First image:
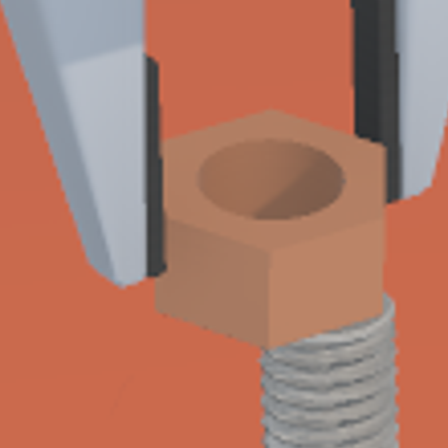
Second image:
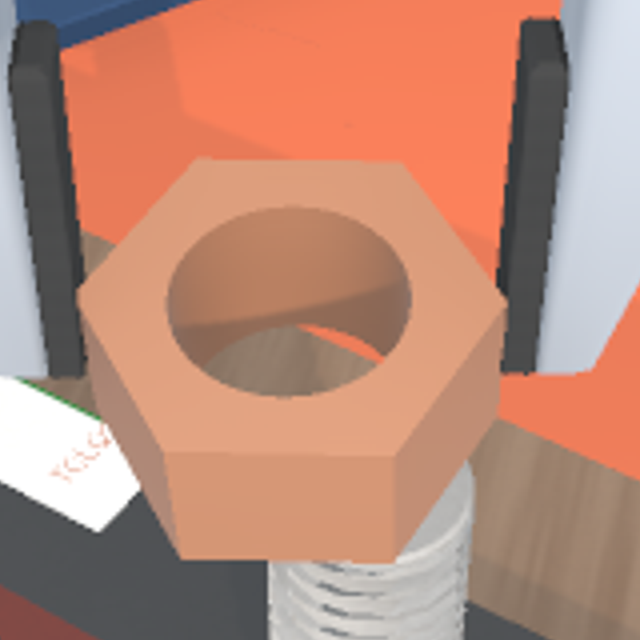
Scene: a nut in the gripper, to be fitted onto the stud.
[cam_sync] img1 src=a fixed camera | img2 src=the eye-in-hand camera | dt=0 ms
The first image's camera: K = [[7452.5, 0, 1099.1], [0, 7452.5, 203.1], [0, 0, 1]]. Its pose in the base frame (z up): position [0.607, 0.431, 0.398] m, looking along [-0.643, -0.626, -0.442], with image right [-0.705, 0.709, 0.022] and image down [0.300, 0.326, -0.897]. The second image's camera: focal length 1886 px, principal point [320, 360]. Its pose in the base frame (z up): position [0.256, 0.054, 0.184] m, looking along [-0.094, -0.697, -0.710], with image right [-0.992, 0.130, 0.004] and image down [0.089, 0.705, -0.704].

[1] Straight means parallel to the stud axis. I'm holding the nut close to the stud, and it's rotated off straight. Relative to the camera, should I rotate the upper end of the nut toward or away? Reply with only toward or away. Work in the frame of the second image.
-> away

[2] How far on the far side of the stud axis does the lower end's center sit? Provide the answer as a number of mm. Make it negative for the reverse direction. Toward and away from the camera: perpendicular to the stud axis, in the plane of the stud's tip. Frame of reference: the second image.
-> 2.4

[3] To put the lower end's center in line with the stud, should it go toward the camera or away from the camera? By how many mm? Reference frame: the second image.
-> toward, 2.4 mm

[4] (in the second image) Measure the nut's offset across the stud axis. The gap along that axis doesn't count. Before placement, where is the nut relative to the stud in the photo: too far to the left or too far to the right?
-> It's too far to the left.

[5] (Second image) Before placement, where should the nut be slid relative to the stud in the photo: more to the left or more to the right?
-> It should be slid more to the right.

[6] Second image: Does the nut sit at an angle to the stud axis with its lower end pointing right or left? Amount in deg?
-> right, 1.7°

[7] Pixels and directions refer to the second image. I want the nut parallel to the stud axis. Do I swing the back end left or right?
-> right
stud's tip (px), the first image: [326, 305]
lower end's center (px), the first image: [269, 278]
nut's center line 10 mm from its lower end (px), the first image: [271, 181]
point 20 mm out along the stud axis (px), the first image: [321, 94]
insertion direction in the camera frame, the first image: [-0.02, 0.90, 0.44]
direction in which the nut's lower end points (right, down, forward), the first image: [-0.08, 0.83, 0.55]
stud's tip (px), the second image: [371, 481]
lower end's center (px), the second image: [296, 414]
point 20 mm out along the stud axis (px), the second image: [380, 206]
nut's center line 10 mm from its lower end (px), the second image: [289, 300]
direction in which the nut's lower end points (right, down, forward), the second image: [0.03, 0.60, 0.80]
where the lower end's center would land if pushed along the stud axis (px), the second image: [296, 447]
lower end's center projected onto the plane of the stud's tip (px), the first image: [270, 306]

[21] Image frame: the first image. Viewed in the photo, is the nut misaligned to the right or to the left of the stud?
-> Left
